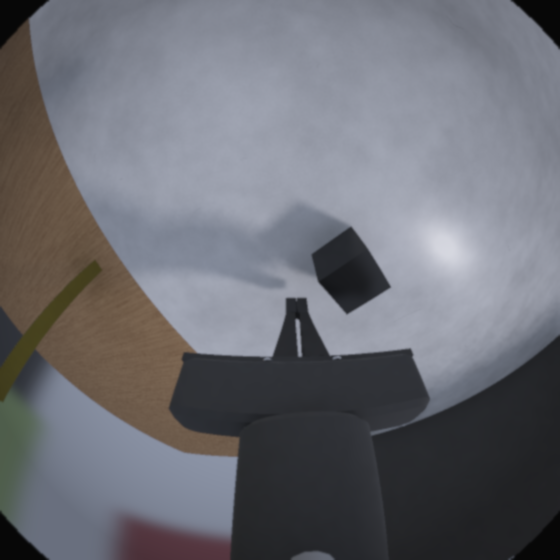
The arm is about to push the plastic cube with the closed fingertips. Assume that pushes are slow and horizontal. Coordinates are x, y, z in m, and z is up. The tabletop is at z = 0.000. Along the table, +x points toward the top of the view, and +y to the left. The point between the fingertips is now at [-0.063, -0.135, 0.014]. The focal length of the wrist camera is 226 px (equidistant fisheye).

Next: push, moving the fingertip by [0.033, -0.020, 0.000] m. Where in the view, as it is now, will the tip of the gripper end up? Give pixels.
[329, 262]

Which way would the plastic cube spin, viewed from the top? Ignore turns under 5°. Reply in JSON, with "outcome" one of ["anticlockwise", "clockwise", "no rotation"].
{"outcome": "clockwise"}

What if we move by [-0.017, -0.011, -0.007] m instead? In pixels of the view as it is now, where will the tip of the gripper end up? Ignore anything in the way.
[308, 312]

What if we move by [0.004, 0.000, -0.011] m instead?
[295, 287]

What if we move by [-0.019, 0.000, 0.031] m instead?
[296, 352]
